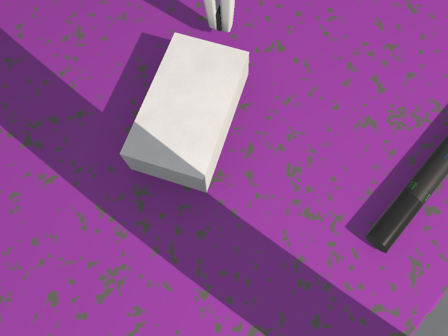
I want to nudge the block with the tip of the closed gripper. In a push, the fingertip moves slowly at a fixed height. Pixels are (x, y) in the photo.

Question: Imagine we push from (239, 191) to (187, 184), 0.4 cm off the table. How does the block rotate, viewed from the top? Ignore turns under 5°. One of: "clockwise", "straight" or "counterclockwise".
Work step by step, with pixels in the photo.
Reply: In the photo, it goes mostly left.
The center of mass is at (190, 110). Projected to the push's height, it's at (191, 117).
The push's line passes below the center of mass.
Pushing left, below the center of mass, turns it clockwise.
Answer: clockwise
